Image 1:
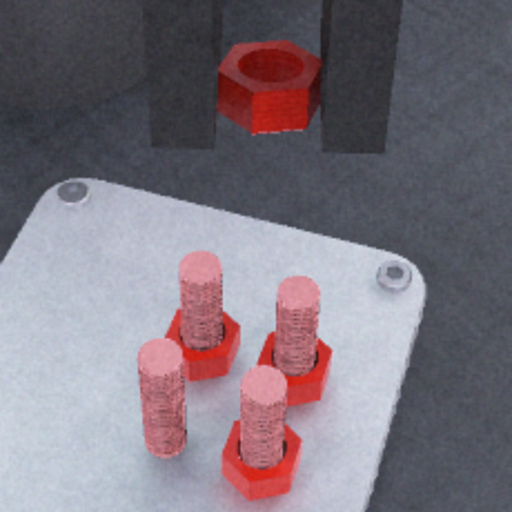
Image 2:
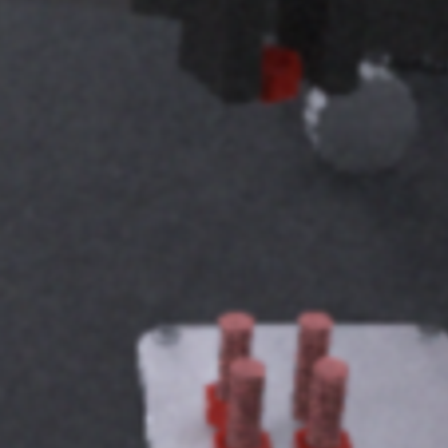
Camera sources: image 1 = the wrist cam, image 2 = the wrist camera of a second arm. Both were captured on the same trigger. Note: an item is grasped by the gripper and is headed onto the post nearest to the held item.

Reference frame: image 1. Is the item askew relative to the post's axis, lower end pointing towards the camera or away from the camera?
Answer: towards

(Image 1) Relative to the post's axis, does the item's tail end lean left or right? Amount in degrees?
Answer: 0°

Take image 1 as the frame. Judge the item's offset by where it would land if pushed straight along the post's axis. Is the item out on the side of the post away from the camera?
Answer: Yes

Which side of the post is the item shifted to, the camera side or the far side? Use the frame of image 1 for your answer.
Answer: The far side, 4.0 mm.
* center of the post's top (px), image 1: x=264, y=383
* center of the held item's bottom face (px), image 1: x=269, y=108
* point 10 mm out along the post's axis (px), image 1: x=265, y=336
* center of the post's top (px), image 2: x=237, y=320
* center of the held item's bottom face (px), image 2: x=264, y=87
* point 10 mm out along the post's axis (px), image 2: x=240, y=269
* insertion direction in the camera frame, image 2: [-0.02, 0.84, 0.54]
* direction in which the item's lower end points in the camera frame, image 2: [-0.09, 0.72, 0.68]
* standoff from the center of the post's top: 44.0 mm
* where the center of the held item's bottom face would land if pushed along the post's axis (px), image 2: x=248, y=331
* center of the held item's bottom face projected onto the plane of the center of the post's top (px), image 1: x=262, y=357
